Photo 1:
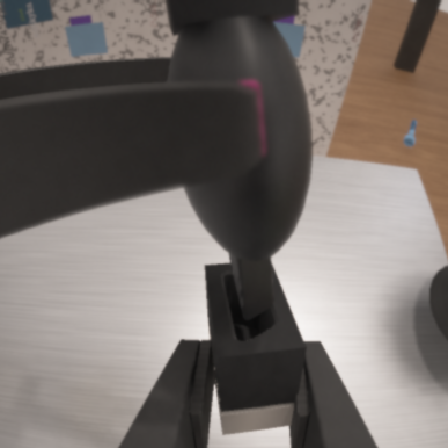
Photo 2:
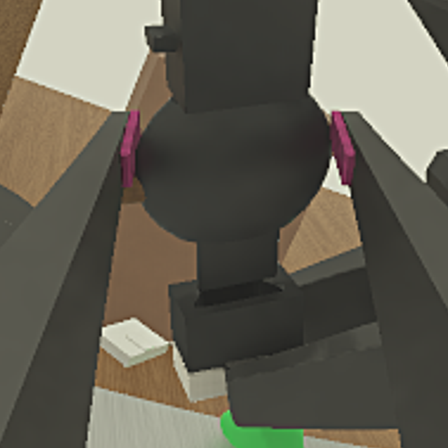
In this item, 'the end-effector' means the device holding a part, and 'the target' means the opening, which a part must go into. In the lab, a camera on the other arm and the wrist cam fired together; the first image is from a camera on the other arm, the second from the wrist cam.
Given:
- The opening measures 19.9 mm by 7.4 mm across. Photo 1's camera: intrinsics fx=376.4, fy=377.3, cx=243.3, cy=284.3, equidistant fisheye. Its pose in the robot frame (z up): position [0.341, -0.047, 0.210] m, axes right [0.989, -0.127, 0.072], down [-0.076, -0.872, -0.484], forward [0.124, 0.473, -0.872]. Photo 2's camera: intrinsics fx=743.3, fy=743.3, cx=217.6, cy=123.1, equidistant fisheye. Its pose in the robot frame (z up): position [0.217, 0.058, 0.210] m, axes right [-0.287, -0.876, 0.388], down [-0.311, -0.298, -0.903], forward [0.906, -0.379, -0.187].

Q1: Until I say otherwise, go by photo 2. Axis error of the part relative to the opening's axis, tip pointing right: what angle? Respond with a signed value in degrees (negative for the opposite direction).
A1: -2
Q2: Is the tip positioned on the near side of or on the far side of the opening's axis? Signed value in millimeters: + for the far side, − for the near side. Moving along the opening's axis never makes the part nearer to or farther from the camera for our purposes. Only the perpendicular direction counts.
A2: +0.5
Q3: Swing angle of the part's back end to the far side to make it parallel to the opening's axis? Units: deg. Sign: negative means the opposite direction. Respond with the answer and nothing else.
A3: +6
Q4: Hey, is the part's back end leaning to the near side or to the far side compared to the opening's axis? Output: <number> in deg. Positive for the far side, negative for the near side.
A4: -6
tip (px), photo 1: (251, 287)
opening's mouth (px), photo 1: (248, 300)
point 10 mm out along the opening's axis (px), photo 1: (249, 253)
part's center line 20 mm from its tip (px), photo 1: (240, 182)
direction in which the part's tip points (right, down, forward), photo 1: [0.10, 0.80, 0.59]
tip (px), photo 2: (234, 277)
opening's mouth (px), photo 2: (235, 289)
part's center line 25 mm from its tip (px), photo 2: (235, 177)
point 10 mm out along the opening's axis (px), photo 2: (234, 250)
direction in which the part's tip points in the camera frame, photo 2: [0.00, 0.90, 0.43]
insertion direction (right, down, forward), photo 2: [0.03, 0.94, 0.33]
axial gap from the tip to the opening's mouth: 3.0 mm
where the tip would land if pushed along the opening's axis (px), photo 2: (234, 288)
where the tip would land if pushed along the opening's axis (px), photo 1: (251, 300)
